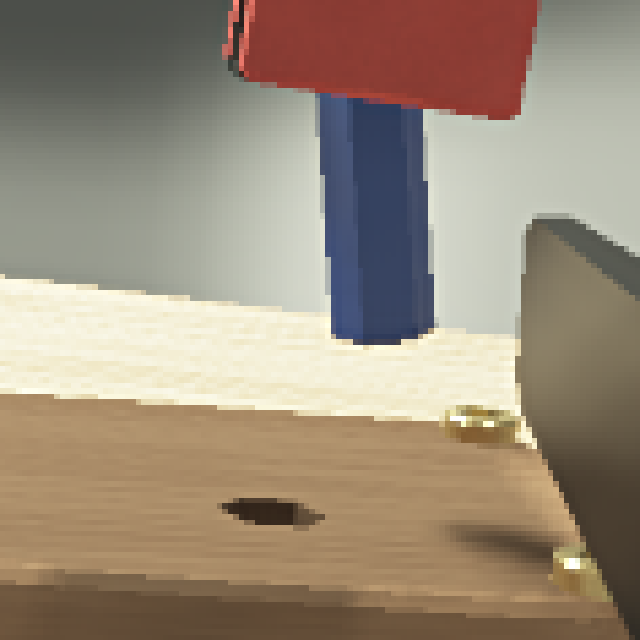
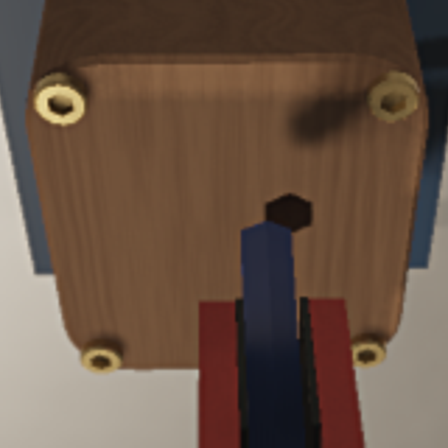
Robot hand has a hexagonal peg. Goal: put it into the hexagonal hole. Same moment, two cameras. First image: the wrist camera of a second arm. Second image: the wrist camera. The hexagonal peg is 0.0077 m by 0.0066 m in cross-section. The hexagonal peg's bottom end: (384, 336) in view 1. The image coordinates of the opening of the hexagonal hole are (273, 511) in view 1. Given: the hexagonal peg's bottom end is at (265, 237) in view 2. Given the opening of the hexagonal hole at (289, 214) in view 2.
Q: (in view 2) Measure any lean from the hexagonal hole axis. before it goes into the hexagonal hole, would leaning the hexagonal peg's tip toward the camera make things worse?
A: yes
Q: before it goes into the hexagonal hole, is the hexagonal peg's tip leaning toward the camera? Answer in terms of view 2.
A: yes
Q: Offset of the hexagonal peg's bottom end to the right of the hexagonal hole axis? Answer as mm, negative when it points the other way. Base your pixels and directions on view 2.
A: -3.4
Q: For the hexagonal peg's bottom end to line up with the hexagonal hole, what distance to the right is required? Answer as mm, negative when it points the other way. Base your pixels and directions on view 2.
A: 3.4
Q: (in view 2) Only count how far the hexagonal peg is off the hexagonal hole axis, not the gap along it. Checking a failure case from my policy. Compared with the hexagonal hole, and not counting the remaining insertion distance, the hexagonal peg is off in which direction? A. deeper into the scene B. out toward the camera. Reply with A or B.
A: B
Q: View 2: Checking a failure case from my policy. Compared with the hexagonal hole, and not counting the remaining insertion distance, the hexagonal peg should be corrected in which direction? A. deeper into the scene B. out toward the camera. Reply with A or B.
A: A
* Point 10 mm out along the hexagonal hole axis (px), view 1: (285, 376)
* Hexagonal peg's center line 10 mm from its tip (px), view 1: (375, 200)
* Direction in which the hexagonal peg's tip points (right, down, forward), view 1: [0.09, 0.98, 0.18]
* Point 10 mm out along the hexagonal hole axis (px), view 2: (292, 263)
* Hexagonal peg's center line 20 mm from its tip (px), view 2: (272, 367)
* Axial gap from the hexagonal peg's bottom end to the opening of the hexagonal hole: 12.7 mm
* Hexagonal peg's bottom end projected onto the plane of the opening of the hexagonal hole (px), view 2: (262, 174)
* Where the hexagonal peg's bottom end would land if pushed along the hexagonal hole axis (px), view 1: (367, 504)
